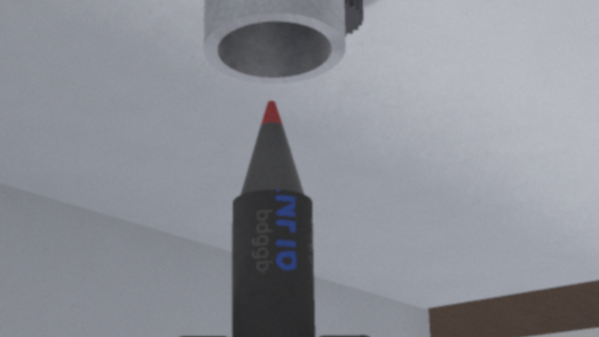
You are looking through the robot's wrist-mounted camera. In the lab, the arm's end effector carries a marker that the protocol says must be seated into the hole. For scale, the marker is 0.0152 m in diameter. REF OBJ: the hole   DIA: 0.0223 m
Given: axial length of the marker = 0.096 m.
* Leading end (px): (271, 102)
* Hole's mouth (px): (274, 51)
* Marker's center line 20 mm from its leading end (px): (272, 198)
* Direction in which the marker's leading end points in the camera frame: [0.00, -0.96, 0.28]
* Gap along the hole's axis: 9 mm
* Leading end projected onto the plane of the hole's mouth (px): (271, 59)
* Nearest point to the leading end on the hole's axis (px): (274, 94)
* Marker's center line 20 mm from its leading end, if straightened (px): (272, 198)
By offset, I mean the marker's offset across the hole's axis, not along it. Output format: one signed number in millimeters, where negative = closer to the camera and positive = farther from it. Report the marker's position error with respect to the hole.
3
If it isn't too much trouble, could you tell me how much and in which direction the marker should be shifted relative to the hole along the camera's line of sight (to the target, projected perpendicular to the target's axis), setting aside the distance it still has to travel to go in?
3 mm toward the camera
